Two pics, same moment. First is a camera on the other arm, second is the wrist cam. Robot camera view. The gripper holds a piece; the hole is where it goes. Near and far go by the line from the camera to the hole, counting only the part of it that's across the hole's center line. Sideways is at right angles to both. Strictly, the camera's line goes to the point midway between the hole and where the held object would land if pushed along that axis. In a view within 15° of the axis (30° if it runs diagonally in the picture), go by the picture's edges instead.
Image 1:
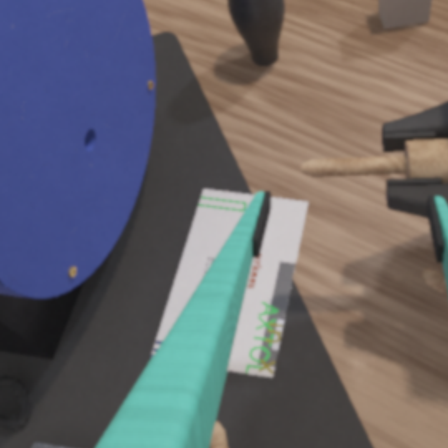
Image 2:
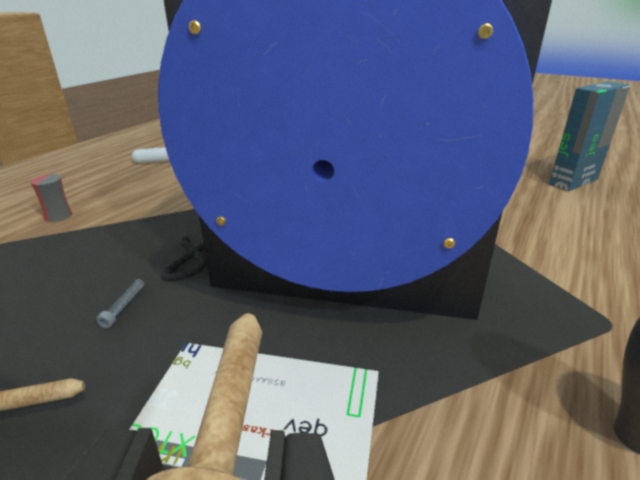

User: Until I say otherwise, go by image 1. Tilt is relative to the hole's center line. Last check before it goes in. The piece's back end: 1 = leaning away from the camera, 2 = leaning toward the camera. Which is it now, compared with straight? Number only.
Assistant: 1
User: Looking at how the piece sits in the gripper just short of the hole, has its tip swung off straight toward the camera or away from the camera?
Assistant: Its tip has swung 4.8° toward the camera.
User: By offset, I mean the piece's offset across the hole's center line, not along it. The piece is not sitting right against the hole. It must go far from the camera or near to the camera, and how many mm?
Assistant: Near to the camera, by 2 mm.
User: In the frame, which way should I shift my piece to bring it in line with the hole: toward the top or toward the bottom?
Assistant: top
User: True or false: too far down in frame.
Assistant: True
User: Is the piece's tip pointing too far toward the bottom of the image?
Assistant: Yes
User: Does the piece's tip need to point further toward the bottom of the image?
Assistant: No
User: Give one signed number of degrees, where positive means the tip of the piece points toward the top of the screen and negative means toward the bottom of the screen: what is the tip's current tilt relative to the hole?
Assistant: -9.0
